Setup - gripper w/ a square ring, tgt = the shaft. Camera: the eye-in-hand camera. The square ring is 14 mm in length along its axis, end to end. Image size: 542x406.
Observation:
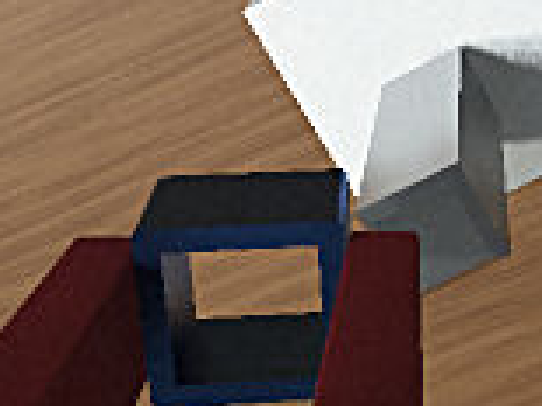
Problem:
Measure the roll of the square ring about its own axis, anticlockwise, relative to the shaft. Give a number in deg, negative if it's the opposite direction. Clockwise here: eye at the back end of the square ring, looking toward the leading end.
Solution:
-27
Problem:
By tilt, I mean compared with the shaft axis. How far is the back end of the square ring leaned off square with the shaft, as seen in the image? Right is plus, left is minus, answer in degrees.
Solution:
4°
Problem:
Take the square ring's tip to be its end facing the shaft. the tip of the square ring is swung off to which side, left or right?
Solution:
left
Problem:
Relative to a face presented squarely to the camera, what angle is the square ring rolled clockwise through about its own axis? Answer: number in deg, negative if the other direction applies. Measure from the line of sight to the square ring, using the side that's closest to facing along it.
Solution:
-15
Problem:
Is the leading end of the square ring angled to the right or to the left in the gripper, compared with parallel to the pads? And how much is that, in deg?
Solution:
Left, 4°
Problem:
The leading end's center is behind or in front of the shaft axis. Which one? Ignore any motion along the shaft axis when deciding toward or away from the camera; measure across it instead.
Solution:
In front
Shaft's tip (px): [432, 240]
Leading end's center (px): [259, 255]
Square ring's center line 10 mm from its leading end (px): [250, 297]
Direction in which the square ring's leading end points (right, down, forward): [-0.10, -0.32, 0.94]
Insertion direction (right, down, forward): [-0.03, -0.30, 0.95]
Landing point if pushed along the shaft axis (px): [280, 200]
